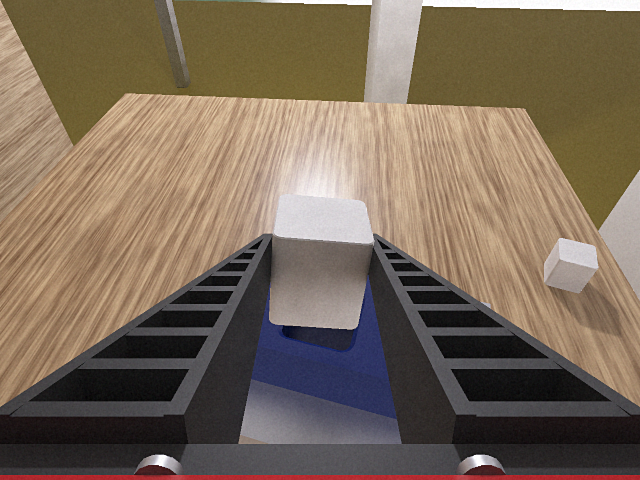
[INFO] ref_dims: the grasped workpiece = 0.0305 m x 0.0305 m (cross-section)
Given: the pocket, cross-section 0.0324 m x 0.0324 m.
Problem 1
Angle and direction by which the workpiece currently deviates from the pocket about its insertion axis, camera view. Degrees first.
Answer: 15.7° counterclockwise
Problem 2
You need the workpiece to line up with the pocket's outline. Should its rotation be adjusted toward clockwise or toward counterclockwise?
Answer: It should be adjusted toward clockwise.
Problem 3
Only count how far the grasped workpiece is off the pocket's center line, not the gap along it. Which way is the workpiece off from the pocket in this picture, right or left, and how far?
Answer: Left, 3.7 mm
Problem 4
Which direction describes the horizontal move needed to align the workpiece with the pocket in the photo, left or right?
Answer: Right
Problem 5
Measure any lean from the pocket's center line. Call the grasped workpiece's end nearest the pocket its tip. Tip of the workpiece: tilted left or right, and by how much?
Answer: Left by 5.7°
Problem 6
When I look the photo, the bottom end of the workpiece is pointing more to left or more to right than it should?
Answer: left
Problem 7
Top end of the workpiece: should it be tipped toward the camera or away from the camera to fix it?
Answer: toward
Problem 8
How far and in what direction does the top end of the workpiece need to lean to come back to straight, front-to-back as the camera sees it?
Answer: 13.7° toward the camera
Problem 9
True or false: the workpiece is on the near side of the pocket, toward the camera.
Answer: True
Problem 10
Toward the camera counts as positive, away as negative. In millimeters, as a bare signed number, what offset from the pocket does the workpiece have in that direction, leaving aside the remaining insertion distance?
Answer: 21.6
